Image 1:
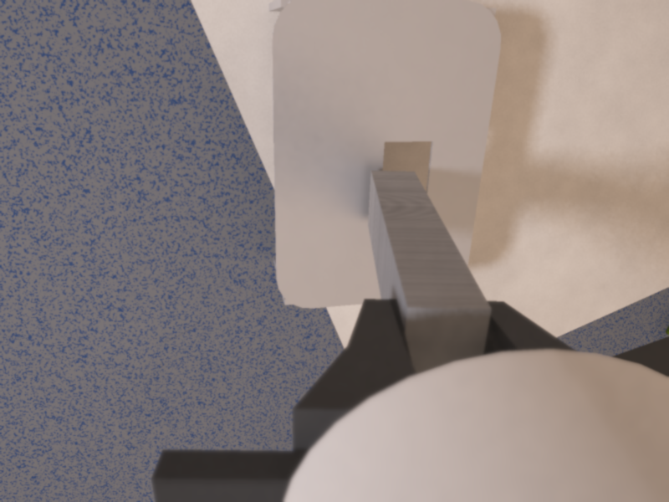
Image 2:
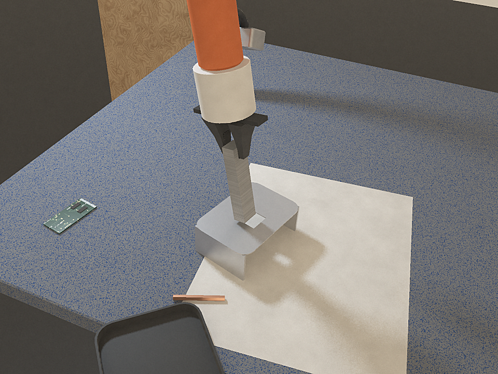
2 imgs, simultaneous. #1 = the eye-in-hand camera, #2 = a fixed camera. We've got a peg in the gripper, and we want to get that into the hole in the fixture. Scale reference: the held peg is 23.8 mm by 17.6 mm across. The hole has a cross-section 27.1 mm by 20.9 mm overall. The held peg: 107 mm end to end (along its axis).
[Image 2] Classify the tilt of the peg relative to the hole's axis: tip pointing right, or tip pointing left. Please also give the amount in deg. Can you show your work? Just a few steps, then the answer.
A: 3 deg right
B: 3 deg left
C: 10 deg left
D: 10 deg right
Tip at (245, 216)
50 mm back along its center line: (240, 184)
If it were straight, that would be at (246, 187)
The difference has a component of 7.1 px left
At about 0.8 px/mm, that's 7.1 / 0.8 = 8.9 mm
Its back end leans asin(8.9 / 50) = 10° that way, so its tip points right
Answer: D
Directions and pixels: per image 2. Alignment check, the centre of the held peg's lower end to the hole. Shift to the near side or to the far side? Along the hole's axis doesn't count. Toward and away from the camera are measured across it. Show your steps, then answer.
Image 2: tip at (245, 216), hole at (253, 219)
Image 1: tip at (390, 199), hole at (406, 174)
Let g be the gap along the axis, d the offset away from image 2's camera, and s the offset to the right in image 2
s ≈ -11.6 mm
In image 2 it looks 2.8 mm out along the axis: 0.74 g + 0.68 d + 0.01 s = 2.8
In image 1 it looks 1.3 mm out along the axis: 0.43 g - 0.85 d + 0.3 s = 1.3
Solving: g = 6.2 mm, d = -2.5 mm
Answer: far side
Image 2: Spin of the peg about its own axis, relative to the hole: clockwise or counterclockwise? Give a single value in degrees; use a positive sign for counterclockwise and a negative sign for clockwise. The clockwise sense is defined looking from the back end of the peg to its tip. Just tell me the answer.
0
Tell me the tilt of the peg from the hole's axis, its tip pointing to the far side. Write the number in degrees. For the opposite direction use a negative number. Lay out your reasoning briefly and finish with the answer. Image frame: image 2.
Tip at (245, 216)
50 mm back along its center line: (240, 184)
If it were straight, that would be at (246, 187)
The difference has a component of 2.6 px to the far side
At about 0.5 px/mm, that's 2.6 / 0.5 = 5.2 mm
Its back end leans asin(5.2 / 50) = 6° that way, so its tip points to the near side
Answer: -6
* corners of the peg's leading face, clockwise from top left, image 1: (371, 170), (414, 171), (409, 226), (367, 225)
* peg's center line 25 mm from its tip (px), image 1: (398, 220)
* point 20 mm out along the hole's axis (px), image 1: (423, 187)
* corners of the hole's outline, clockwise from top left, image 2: (241, 221), (253, 210), (266, 217), (253, 228)
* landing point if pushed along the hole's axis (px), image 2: (244, 220)
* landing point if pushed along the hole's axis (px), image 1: (386, 194)
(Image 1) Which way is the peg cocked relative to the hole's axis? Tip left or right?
right
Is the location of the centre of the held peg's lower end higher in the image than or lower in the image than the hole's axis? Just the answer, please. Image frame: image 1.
lower
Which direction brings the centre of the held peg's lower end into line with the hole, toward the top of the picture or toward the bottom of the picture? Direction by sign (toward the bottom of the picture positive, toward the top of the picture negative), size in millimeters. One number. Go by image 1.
-8.4
